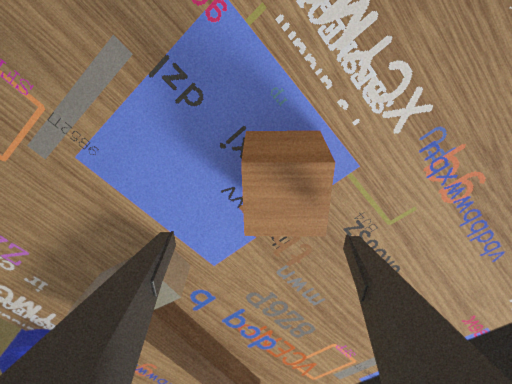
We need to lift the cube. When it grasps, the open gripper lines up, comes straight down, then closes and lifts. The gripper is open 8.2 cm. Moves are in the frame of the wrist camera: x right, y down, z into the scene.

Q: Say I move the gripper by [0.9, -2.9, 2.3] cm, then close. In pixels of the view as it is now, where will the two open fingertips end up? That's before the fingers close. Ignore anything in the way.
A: [201, 180] and [348, 183]

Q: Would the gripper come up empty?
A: No.

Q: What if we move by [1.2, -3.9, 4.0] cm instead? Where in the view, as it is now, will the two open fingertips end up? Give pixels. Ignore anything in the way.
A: [211, 165] and [343, 167]

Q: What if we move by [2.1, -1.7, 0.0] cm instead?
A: [217, 203] and [387, 207]
